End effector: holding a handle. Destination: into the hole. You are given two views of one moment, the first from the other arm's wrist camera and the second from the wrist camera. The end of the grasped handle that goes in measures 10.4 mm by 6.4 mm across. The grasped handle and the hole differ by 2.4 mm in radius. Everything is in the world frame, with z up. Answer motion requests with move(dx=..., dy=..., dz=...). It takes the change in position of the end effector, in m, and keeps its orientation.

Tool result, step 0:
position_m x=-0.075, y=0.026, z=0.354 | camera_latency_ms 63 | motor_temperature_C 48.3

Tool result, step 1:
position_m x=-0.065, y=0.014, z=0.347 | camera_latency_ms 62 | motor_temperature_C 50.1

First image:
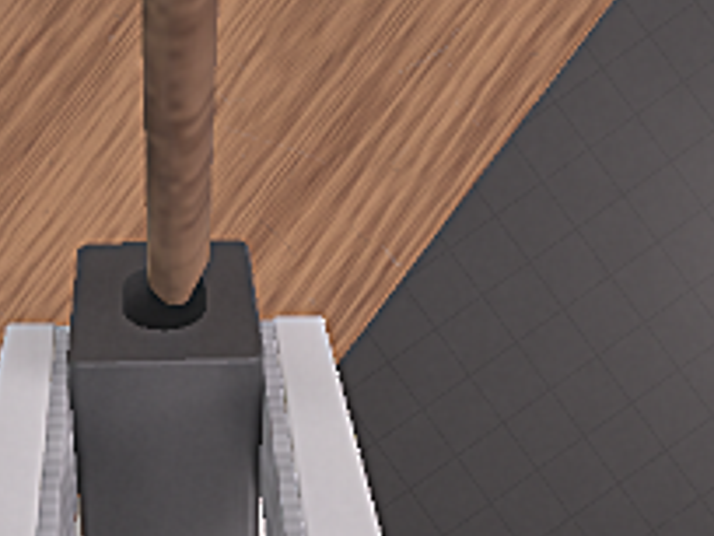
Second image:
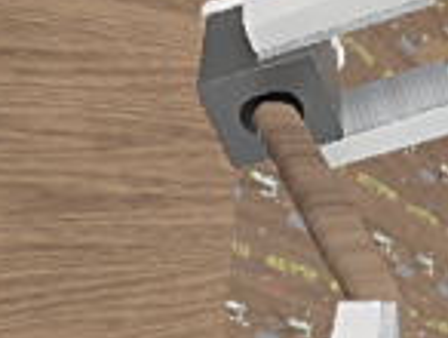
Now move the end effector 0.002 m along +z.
move(dx=0.000, dy=0.000, dz=0.002)

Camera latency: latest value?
62 ms

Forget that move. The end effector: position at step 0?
x=-0.075, y=0.026, z=0.354
